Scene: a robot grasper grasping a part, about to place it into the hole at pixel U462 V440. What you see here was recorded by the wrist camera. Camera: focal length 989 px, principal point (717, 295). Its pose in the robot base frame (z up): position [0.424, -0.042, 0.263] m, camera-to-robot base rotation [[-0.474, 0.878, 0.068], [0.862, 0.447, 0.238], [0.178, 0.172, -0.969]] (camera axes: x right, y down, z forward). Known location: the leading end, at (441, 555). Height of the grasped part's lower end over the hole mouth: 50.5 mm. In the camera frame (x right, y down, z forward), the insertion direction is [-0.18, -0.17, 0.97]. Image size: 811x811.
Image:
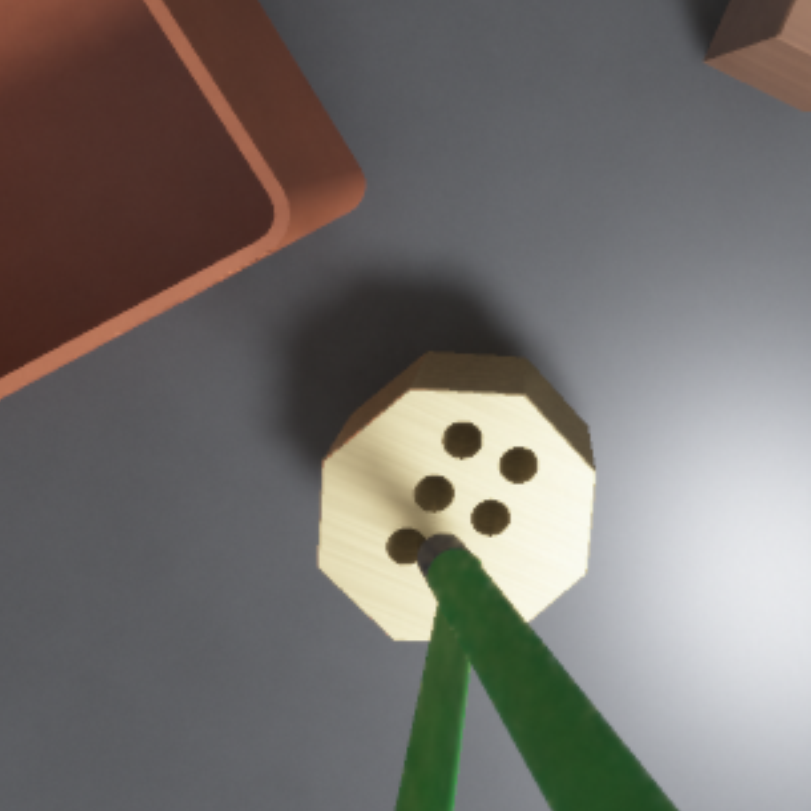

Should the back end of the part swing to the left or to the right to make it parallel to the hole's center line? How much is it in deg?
11° left
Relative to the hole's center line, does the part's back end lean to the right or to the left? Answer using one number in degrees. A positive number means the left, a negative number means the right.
-11
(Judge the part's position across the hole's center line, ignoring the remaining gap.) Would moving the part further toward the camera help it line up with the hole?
Yes
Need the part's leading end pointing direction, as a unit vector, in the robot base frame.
[0.27, -0.13, -0.95]
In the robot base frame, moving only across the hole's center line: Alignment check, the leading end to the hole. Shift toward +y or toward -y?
-y
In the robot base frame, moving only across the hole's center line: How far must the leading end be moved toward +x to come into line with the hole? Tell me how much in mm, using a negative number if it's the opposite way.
-5.0
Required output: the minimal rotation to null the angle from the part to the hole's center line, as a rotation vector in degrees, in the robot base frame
[7, 16, 0]
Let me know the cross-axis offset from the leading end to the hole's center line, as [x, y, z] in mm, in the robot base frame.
[-5.0, -2.2, 0.0]
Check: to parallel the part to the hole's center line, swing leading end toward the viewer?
yes
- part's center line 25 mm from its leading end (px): (464, 590)
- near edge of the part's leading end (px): (444, 537)
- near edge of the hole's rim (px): (466, 421)
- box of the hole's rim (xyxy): [441, 420, 483, 459]
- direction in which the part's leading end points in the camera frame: [-0.41, 0.02, 0.91]
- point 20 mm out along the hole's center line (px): (455, 469)
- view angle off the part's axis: 16°
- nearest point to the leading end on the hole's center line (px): (442, 527)
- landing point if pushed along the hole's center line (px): (461, 462)
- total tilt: 17°
